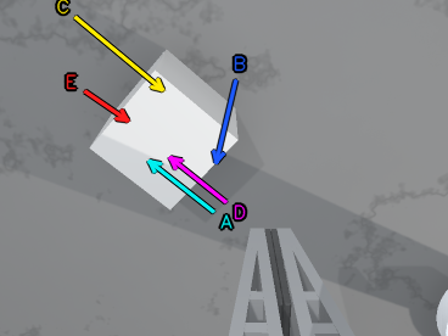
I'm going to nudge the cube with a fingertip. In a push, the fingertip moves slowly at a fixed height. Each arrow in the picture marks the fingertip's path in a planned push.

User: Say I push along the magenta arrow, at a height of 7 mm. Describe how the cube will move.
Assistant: It slides, and turns clockwise by about 25° (seen from above).

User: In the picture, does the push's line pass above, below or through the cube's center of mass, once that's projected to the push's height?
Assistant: Below it

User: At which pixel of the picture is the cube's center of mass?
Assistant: (168, 126)

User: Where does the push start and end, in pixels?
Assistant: From (225, 201) to (170, 158)
